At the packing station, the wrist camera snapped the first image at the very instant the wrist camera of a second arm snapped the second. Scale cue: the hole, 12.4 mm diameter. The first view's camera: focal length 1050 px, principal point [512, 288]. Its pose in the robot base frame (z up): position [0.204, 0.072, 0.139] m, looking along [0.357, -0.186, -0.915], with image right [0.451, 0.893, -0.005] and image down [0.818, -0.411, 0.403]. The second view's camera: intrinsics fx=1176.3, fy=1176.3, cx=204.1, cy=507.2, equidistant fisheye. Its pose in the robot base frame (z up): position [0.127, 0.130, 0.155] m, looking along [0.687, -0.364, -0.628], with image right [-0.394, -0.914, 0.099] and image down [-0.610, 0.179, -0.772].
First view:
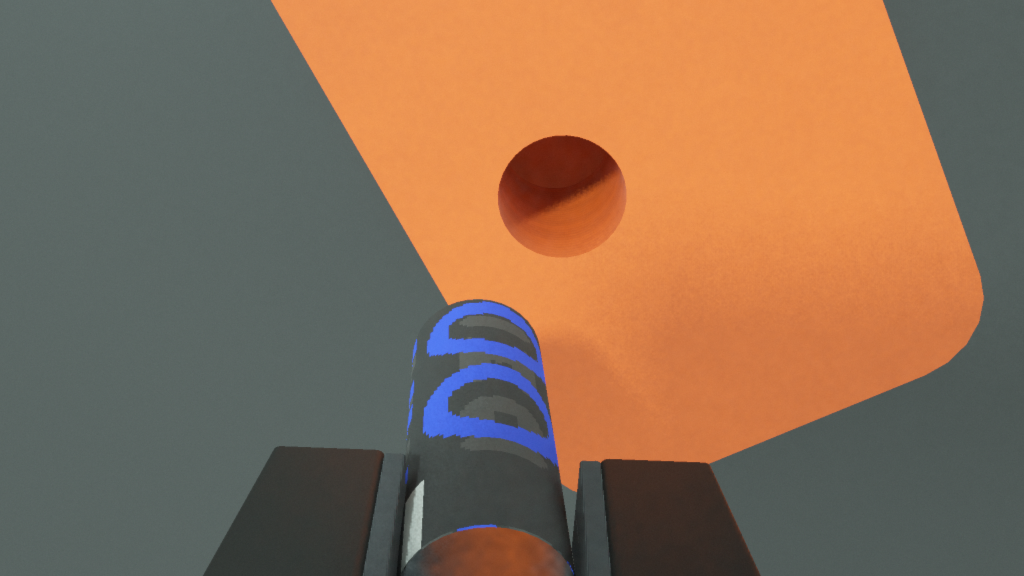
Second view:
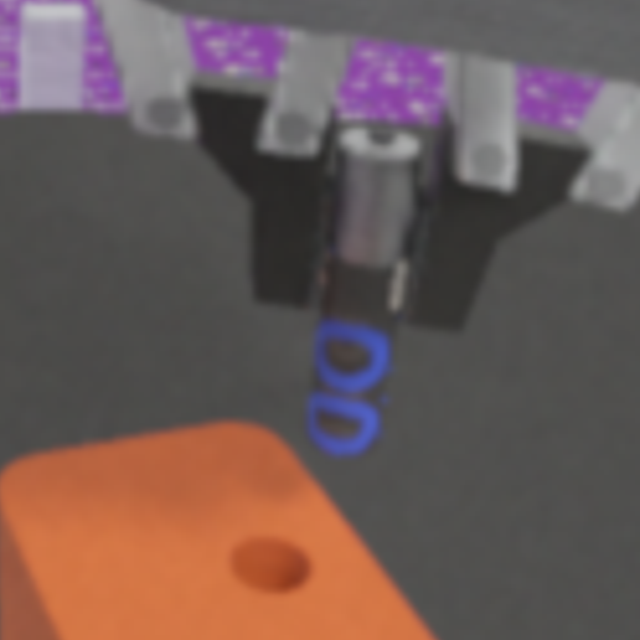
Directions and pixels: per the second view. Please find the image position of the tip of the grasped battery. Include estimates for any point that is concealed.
[342, 437]

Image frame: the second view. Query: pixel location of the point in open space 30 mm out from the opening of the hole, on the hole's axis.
[301, 392]

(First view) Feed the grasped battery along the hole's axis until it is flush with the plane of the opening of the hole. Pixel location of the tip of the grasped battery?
[483, 267]

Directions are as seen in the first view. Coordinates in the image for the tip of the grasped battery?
[476, 354]

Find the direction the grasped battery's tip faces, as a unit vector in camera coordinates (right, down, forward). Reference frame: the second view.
[-0.05, 0.79, 0.61]

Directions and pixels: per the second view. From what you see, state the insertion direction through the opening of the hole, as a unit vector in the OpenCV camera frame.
[-0.10, 0.77, 0.63]

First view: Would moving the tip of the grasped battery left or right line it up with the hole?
Right

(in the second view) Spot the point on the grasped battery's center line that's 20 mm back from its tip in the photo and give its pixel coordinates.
[359, 312]

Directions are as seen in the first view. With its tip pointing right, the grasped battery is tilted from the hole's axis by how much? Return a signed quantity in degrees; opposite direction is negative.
-3

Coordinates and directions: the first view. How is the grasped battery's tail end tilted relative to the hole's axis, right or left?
Right

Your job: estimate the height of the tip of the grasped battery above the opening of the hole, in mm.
19

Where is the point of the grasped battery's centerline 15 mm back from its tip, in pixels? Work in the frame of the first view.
[481, 457]

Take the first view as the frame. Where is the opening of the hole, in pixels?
[562, 197]

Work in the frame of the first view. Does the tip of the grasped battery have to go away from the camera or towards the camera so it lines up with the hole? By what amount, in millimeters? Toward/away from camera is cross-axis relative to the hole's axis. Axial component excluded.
7 mm towards

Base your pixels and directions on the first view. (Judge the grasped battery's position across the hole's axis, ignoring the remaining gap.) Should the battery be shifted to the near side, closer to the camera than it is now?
Yes

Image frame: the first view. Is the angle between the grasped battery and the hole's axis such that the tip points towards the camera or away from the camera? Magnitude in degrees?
1 degree towards

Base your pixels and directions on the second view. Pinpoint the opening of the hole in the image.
[270, 564]

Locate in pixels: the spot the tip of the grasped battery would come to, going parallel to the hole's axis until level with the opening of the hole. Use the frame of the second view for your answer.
[321, 538]

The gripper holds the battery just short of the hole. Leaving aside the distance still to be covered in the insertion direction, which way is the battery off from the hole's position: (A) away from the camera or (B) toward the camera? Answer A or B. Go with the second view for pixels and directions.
A

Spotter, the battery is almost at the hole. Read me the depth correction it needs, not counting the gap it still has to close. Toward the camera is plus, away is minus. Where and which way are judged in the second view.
+8 mm

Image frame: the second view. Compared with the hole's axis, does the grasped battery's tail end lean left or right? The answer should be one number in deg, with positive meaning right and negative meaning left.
-3

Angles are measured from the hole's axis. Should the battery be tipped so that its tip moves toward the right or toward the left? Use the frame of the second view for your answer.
Its tip should move toward the left.
